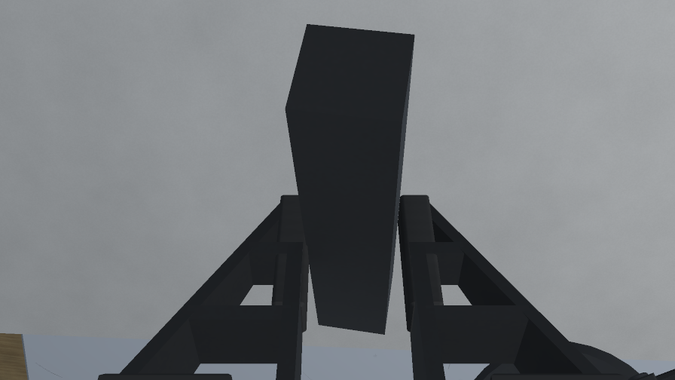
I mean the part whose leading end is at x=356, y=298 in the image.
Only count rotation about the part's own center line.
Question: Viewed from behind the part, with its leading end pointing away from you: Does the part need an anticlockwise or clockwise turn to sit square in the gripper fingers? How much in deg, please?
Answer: Anticlockwise, 9°
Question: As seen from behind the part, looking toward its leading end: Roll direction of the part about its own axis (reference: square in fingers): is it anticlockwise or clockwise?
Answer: Clockwise
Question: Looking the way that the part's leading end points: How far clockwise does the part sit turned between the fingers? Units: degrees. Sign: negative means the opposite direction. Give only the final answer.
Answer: 9
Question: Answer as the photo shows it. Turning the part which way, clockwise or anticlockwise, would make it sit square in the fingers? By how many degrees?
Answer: Anticlockwise, 9°
